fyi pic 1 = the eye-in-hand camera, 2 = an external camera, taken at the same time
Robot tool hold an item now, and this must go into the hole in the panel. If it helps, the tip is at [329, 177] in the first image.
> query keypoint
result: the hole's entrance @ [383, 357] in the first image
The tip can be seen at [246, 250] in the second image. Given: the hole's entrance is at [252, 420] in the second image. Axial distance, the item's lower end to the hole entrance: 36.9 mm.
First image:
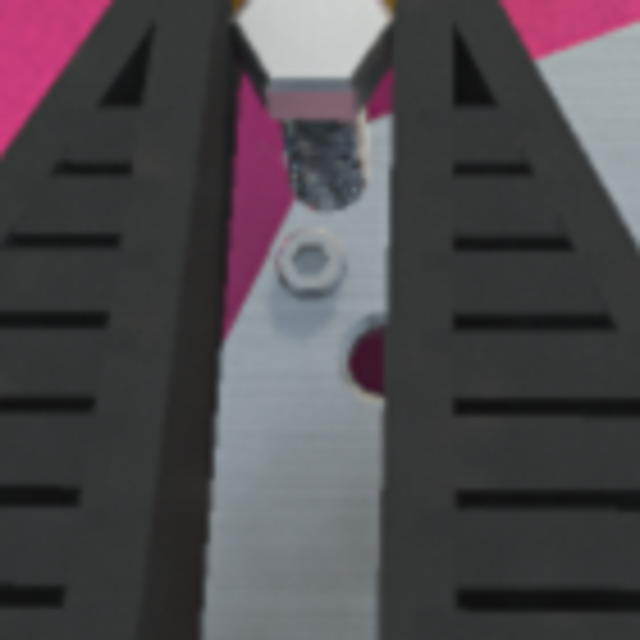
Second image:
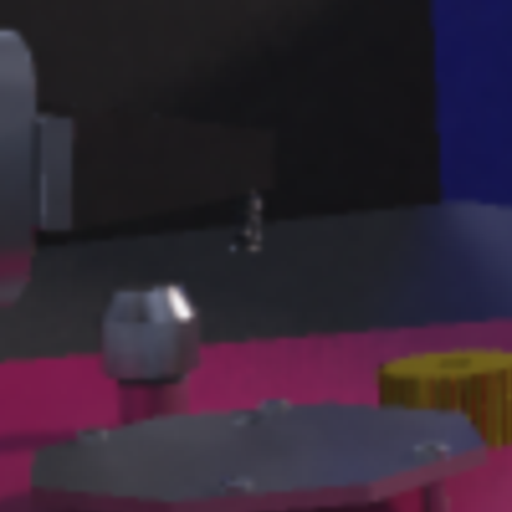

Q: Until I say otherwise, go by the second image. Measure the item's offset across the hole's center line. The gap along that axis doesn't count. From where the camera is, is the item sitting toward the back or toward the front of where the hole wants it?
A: back
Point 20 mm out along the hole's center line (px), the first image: [375, 282]
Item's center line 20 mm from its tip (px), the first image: [314, 39]
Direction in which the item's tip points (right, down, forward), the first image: [0.00, 0.57, 0.82]
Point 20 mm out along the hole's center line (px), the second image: [247, 329]
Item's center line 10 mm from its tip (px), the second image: [245, 205]
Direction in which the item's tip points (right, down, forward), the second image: [0.00, 1.00, 0.02]
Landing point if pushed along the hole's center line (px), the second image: [254, 417]
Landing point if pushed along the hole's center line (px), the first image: [353, 336]
